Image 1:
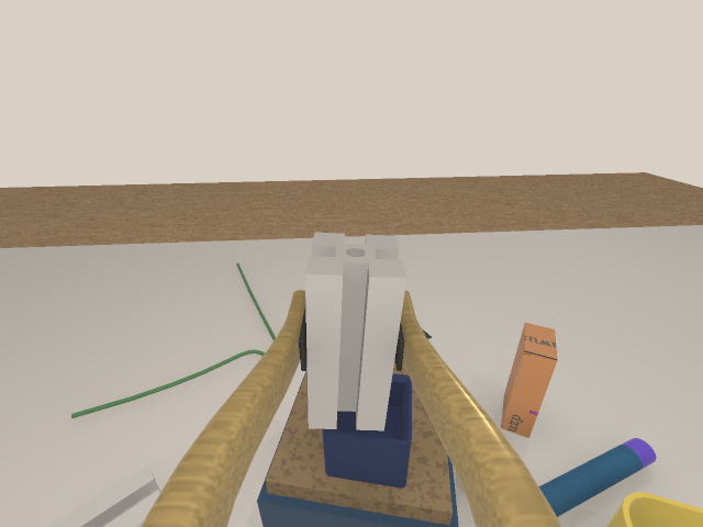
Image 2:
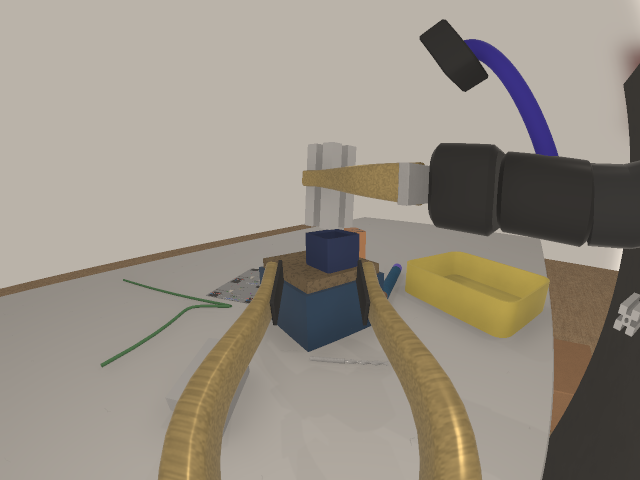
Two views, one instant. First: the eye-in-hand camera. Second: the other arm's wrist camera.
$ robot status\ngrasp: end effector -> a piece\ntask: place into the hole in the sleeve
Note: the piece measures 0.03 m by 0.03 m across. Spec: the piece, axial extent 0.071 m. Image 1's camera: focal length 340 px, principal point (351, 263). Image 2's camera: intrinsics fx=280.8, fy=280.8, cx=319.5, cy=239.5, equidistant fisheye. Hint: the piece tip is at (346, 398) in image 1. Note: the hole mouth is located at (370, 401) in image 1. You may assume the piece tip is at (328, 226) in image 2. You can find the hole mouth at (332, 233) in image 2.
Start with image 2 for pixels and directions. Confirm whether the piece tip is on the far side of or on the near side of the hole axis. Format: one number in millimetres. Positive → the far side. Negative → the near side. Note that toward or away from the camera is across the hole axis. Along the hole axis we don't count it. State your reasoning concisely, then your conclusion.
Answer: Image 2: tip at (328, 226), hole at (332, 233)
Image 1: tip at (346, 398), hole at (370, 401)
Let g be the gap along the axis, d the offset away from image 2's camera, and s the offset to the right in image 2
s ≈ -3.3 mm
In image 2 it looks 6.5 mm out along the axis: 0.98 g + 0.19 d = 6.5
In image 1 it looks -10.3 mm across the axis (right is positive): 0.67 d + 0.74 s = -10.3
Solving: g = 8.9 mm, d = -11.7 mm
So: -11.7

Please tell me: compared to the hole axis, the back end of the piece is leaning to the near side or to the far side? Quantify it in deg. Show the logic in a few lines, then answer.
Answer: If it were straight, the piece would be seen about 80° from end-on
It's seen about 82° from end-on
Its back end leans 82 - 80 = 2° to the far side, so its tip points to the near side
So: far side, 2 degrees

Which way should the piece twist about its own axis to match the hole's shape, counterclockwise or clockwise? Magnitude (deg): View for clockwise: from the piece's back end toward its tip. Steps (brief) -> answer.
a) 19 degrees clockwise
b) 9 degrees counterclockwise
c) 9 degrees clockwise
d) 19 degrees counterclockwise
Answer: Across its tip, its midline runs from (316, 223) to (341, 228)
Matched to the hole, that would run from (318, 223) to (339, 228)
So it's rolled about 9° counterclockwise
So: c

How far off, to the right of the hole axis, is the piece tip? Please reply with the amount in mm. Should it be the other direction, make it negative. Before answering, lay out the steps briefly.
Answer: Tip at (328, 226), hole at (332, 233)
Gap along the axis ≈ 8.9 mm
Pushed straight in, it lands at (328, 235)
Its miss has a component of 3.6 px left
Scale that way ≈ 1.09 px/mm
Offset = 3.6 / 1.09 = 3.3 mm
So: -3.3

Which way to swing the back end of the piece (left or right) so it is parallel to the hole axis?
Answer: left

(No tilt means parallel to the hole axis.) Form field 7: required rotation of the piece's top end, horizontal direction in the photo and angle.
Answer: Left, 3°
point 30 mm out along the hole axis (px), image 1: (371, 351)
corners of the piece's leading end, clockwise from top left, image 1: (315, 370), (378, 372), (384, 430), (308, 428)
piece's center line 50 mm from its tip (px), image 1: (352, 304)
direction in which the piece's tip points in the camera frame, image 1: [-0.05, 0.87, 0.49]
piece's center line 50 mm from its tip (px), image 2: (331, 169)
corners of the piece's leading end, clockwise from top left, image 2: (304, 225), (328, 222), (352, 227), (329, 229)
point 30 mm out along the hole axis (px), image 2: (331, 201)
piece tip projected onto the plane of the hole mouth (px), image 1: (347, 412)

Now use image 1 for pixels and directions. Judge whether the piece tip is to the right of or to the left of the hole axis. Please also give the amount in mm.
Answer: left, 10.6 mm

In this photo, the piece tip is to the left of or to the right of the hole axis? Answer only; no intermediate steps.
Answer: left
